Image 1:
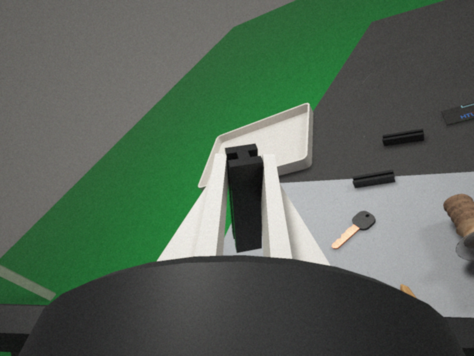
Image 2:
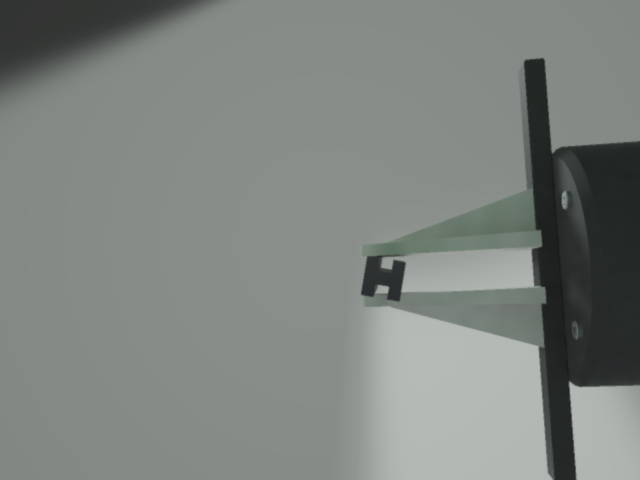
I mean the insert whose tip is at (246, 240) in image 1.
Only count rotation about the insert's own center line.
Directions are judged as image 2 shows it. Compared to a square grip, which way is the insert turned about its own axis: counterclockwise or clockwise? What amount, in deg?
13° clockwise

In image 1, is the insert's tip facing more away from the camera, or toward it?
Away

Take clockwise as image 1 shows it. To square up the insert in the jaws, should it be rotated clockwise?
Yes

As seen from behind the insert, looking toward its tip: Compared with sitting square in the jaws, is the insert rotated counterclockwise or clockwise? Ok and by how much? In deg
13° counterclockwise
